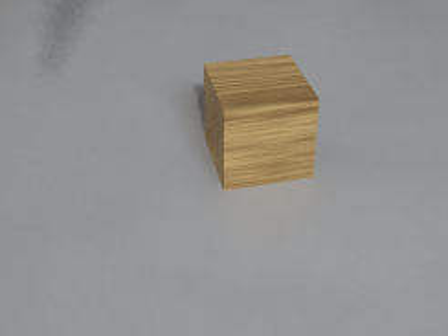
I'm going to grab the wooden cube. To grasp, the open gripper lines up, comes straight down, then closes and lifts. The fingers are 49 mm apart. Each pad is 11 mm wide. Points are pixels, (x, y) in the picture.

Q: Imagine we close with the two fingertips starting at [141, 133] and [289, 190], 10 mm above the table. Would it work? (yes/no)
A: no
